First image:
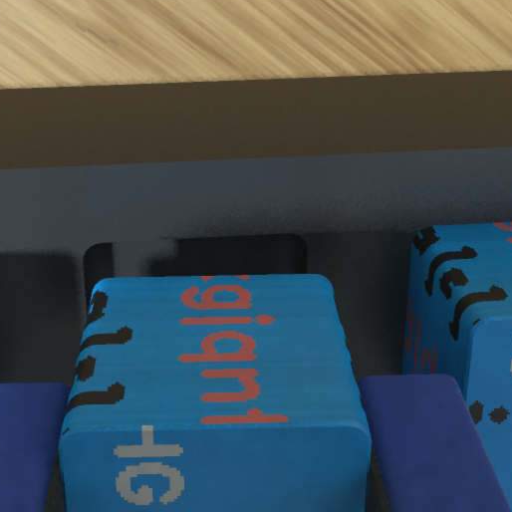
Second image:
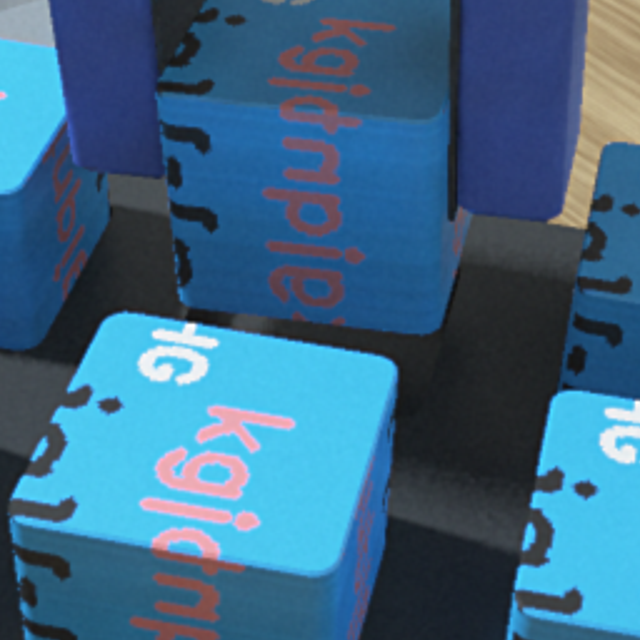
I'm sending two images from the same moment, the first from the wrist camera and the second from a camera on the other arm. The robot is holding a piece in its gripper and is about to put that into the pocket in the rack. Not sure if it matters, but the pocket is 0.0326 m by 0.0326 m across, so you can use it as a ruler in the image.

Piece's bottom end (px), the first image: (214, 374)
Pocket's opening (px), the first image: (198, 334)
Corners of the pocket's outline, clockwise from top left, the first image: (81, 243), (308, 232), (303, 415), (95, 429)
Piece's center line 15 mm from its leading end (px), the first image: (215, 450)
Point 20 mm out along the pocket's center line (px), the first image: (207, 423)
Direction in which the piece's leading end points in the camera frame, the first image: [-0.02, -0.36, 0.93]
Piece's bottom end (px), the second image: (334, 244)
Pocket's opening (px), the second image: (318, 315)
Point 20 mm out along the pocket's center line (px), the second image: (323, 189)
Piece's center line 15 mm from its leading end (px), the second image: (330, 144)
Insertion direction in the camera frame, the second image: [-0.09, 0.75, 0.66]
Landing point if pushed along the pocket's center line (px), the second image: (332, 313)
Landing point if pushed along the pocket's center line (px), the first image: (208, 328)
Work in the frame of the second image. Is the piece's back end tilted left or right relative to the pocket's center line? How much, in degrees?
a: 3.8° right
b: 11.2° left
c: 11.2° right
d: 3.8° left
d
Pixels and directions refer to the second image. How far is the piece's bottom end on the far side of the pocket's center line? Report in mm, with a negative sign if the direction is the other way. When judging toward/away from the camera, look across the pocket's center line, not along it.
0.5
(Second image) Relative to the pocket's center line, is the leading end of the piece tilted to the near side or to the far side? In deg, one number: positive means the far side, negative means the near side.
-0.9
